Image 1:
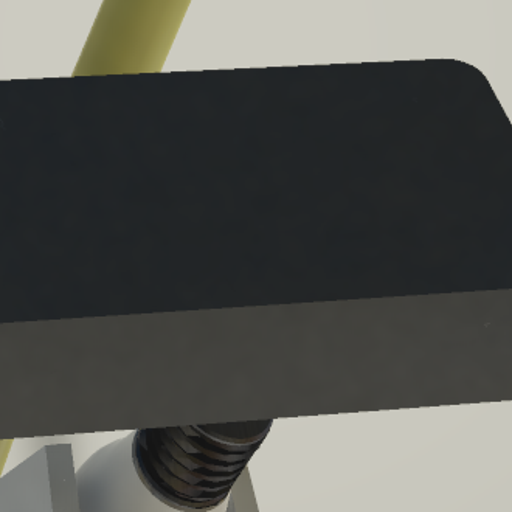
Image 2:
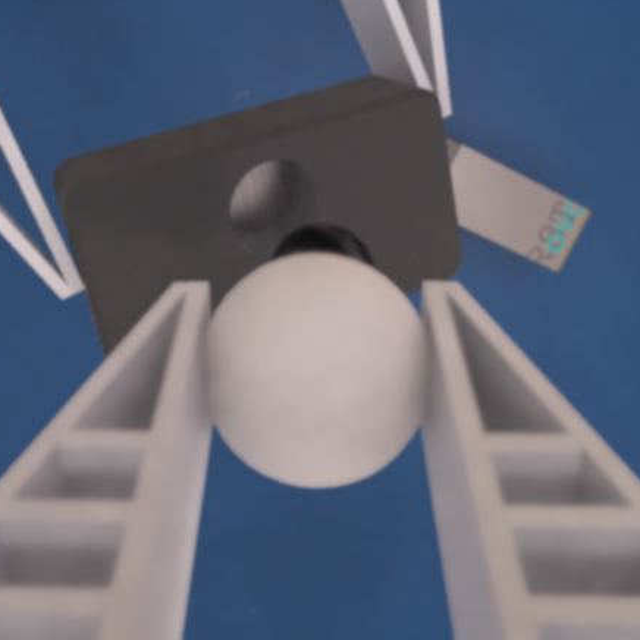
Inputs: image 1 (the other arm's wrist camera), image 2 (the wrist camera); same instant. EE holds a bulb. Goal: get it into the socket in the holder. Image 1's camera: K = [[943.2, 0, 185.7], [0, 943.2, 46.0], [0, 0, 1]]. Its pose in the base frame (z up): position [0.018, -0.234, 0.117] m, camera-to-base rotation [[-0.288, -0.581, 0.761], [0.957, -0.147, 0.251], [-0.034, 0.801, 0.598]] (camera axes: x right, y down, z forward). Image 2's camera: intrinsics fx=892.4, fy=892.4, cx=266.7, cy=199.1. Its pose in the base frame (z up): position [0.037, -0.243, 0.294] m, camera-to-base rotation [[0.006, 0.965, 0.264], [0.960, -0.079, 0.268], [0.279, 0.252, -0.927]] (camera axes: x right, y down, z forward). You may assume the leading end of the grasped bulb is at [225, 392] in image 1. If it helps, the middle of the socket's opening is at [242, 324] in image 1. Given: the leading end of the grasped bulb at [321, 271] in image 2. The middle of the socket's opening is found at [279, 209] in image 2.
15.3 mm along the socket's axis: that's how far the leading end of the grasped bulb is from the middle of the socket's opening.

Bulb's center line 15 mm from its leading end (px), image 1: [172, 476]
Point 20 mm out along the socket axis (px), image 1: [234, 443]
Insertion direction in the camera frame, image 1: [0.01, -0.80, -0.60]
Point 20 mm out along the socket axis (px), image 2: [338, 257]
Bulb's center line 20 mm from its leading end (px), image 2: [317, 345]
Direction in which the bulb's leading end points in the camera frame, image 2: [0.08, -0.26, 0.96]
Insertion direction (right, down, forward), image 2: [-0.30, -0.24, 0.92]
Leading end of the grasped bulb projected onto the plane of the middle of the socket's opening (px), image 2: [278, 233]
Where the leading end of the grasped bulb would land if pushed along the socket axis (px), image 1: [230, 298]
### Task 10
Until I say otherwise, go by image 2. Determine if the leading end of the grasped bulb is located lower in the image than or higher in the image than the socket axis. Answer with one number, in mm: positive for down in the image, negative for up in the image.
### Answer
+3.1
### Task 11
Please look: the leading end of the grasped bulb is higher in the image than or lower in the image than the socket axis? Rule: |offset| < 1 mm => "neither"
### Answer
Lower
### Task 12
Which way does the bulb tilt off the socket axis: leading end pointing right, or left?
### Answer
Right
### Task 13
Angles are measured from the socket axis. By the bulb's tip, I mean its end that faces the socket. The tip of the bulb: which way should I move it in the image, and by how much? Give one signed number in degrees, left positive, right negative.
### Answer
22°
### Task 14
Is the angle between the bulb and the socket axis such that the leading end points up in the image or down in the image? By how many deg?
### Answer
0°
